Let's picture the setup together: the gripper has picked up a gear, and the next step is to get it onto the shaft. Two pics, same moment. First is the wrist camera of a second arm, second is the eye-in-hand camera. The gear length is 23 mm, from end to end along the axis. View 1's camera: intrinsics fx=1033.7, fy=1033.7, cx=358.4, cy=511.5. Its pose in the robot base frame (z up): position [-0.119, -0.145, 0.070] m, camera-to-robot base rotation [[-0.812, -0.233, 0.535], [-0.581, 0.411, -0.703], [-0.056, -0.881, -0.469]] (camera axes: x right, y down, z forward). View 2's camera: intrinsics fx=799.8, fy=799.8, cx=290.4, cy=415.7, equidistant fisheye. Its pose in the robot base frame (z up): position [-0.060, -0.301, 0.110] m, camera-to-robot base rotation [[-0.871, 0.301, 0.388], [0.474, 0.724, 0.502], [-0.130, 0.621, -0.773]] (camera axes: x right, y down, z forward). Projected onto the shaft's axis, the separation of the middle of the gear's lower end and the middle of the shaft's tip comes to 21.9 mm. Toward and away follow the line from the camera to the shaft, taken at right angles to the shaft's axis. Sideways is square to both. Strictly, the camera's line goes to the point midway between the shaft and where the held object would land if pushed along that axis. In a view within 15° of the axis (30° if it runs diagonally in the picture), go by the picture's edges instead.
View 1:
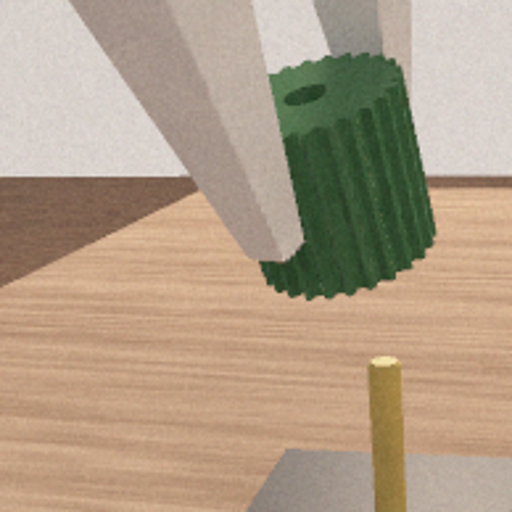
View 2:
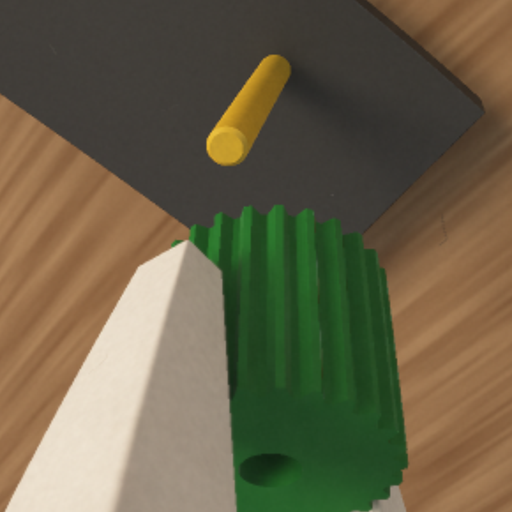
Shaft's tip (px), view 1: (384, 361)
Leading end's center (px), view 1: (349, 249)
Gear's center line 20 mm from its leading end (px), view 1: (312, 118)
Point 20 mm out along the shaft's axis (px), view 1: (378, 241)
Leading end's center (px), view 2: (271, 294)
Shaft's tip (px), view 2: (226, 148)
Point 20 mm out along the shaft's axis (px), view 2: (190, 208)
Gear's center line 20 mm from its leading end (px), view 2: (270, 442)
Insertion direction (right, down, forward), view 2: [0.13, -0.62, 0.77]
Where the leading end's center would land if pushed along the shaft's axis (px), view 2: (295, 214)
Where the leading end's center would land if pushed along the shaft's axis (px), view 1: (357, 389)
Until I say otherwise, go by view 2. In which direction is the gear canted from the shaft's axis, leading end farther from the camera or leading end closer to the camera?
Closer
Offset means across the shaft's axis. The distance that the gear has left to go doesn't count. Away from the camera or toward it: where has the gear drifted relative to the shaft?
Away from it
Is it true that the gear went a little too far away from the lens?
Yes
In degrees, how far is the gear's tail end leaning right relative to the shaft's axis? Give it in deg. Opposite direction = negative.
13
